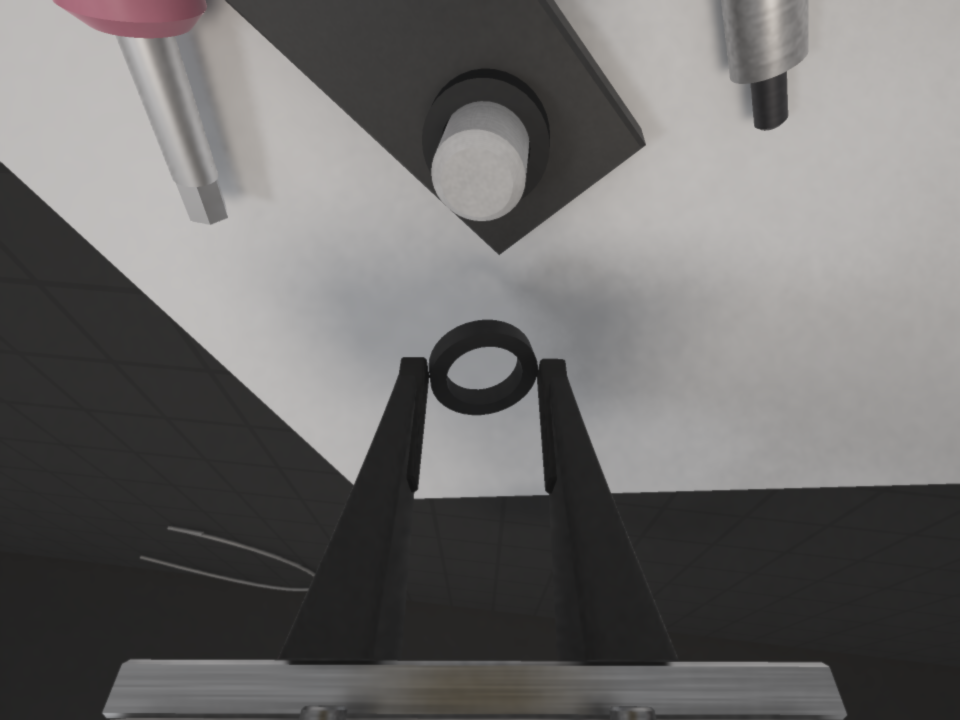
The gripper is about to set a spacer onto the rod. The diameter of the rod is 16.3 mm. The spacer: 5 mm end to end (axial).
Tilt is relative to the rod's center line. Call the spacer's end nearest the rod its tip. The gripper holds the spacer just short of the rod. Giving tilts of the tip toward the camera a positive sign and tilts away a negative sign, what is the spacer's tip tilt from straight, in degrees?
-11.6°
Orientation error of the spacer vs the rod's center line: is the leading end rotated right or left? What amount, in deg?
left, 14.2 deg
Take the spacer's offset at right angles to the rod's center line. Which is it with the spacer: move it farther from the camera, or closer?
Move it closer to the camera, 40 mm.
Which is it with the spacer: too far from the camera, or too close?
Too far from the camera, 40 mm.
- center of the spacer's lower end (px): (481, 362)
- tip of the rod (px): (476, 184)
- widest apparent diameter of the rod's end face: 73 px
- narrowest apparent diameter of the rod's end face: 67 px
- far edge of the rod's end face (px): (472, 216)
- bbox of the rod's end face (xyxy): [441, 147, 512, 217]
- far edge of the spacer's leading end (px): (475, 399)
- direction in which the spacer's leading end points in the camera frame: [-0.17, -0.63, 0.76]
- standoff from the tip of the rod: 5 mm
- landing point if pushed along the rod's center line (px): (483, 346)
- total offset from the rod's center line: 40 mm
